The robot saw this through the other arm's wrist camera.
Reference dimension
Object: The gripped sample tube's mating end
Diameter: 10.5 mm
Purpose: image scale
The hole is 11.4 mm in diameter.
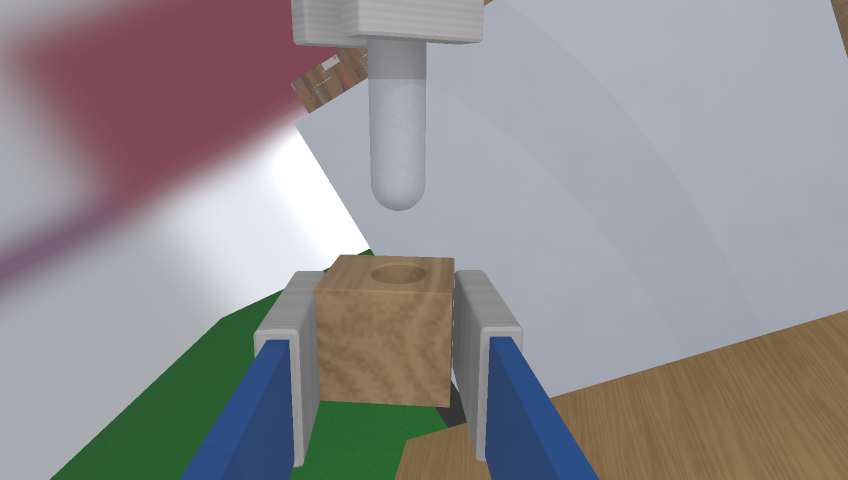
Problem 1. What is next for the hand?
It's lined up and straight, so slide it straight in.

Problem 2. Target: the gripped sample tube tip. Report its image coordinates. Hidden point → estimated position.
(398,209)

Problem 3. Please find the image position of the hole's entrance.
(399,272)

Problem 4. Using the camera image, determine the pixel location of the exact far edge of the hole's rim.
(398,263)

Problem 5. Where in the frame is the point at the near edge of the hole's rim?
(399,283)

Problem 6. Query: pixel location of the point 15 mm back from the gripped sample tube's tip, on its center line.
(397,131)

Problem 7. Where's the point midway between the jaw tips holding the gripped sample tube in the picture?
(384,43)

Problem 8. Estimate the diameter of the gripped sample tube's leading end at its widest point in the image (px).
11

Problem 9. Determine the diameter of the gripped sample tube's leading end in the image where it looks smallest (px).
2

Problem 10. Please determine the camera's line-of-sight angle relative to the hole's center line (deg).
69

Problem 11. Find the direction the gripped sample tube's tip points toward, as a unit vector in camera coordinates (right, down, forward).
[0.00, 0.96, 0.28]

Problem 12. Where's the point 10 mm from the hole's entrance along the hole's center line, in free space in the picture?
(398,224)

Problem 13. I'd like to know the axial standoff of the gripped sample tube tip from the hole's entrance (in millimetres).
13.1

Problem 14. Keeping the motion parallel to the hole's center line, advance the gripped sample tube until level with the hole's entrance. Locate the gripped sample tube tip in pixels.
(399,272)
